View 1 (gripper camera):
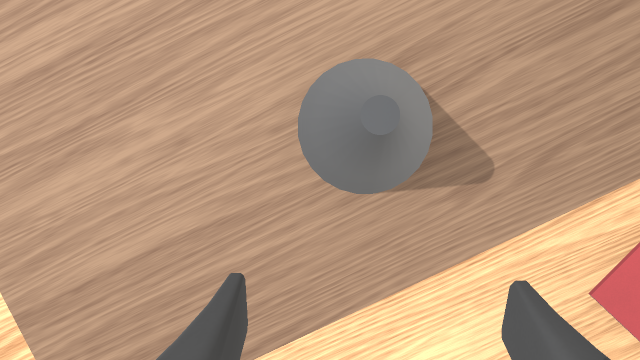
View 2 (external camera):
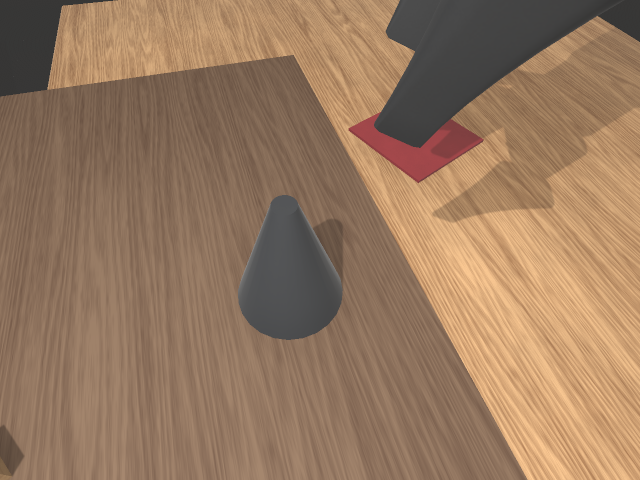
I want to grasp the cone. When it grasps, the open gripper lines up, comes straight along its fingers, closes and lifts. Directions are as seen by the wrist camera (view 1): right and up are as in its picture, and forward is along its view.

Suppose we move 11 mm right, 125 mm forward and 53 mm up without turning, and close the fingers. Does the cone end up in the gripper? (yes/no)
yes

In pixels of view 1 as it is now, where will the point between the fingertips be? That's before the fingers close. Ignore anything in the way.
(369, 128)

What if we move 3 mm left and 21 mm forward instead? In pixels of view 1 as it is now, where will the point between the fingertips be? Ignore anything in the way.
(353, 285)
